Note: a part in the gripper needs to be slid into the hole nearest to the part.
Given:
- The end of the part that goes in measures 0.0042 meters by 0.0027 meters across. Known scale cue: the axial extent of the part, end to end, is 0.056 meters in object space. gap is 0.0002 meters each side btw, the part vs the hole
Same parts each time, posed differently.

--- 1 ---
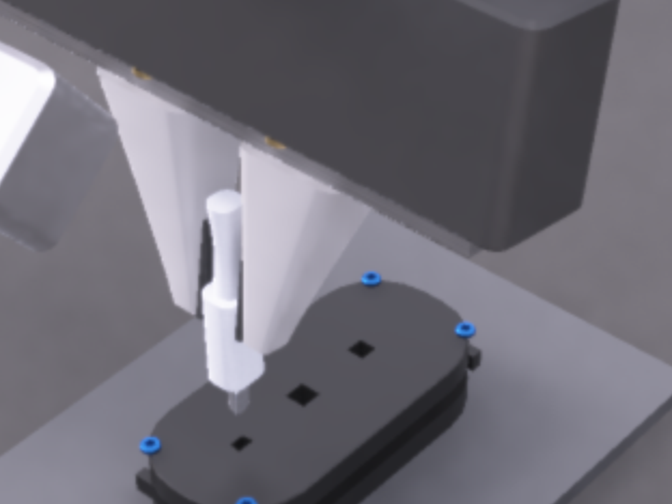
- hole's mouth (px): [241, 443]
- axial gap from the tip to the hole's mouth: 9.2 mm

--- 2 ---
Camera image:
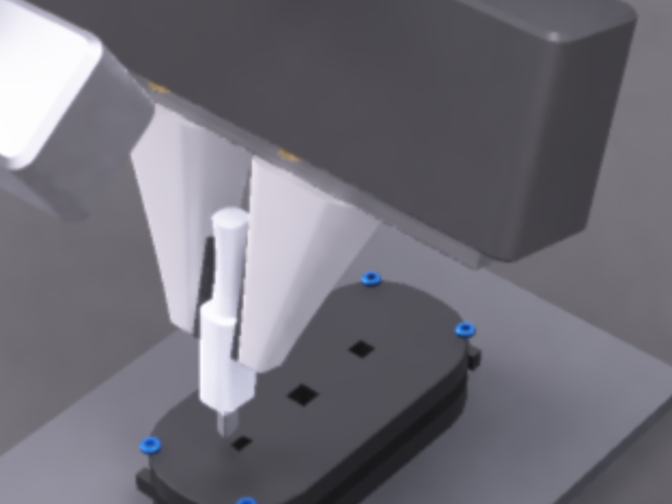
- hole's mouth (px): [241, 443]
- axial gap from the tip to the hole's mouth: 1.6 mm

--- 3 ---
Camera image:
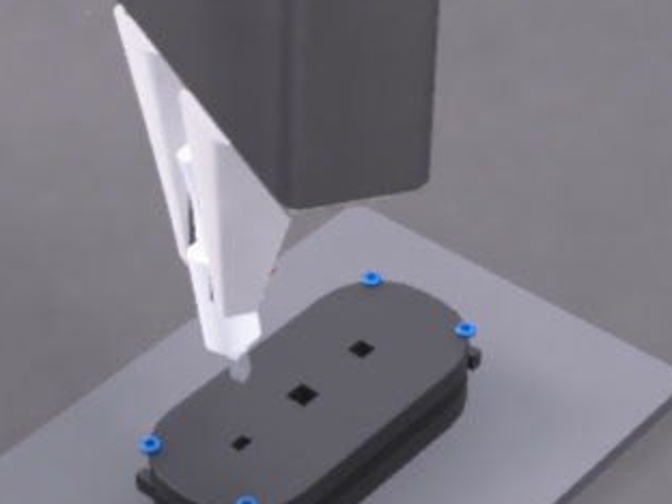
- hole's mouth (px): [241, 443]
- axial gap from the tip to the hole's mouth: 17.5 mm

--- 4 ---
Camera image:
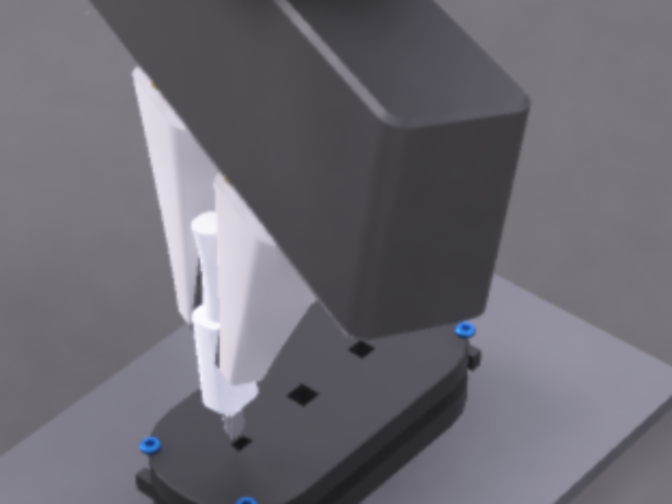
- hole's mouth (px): [241, 443]
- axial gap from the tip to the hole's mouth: 3.5 mm
